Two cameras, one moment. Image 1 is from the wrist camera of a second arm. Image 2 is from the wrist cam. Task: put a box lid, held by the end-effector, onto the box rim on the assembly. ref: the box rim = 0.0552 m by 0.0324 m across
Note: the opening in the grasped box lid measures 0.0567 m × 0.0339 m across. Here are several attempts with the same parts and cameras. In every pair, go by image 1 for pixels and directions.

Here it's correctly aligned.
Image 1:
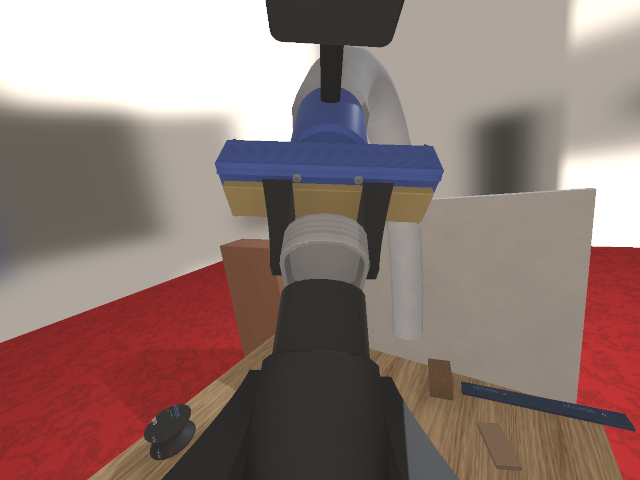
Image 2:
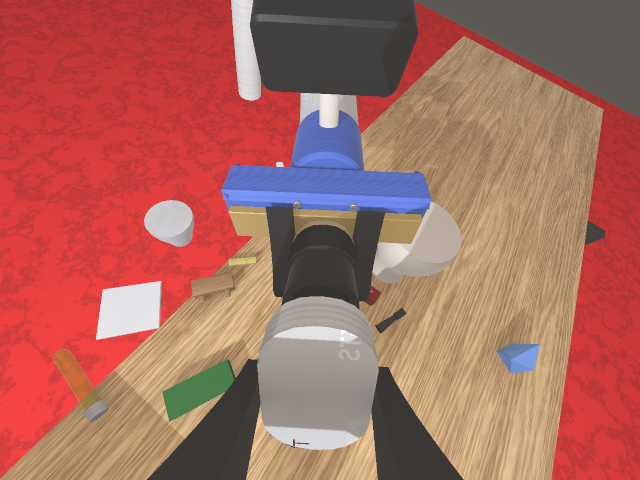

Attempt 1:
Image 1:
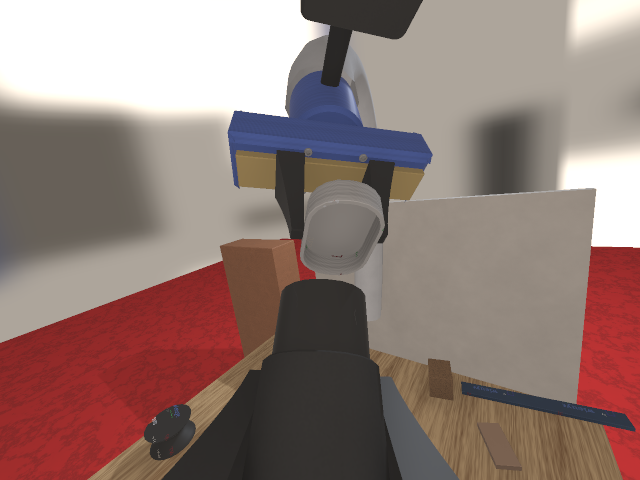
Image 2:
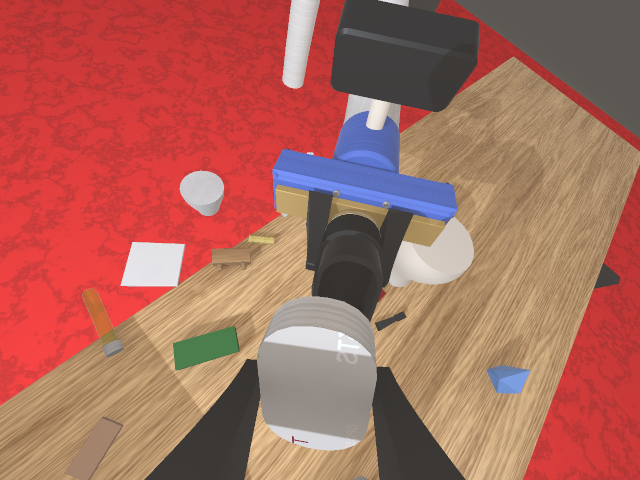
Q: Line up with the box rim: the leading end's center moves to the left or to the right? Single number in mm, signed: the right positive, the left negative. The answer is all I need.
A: -7.0
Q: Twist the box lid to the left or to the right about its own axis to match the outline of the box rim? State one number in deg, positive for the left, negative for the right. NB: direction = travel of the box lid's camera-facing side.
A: 9
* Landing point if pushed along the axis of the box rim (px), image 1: (339, 313)
